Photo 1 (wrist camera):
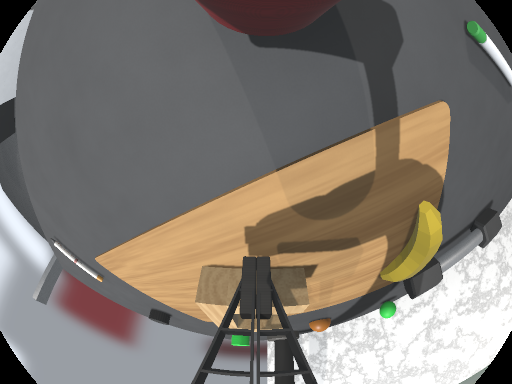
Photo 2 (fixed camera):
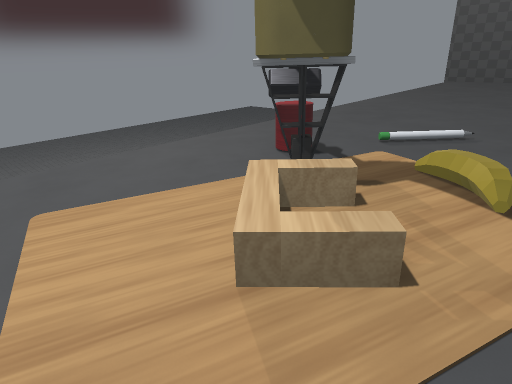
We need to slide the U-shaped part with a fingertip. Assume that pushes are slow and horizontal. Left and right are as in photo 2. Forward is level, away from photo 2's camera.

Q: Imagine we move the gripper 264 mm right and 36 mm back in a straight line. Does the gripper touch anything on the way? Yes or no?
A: Yes
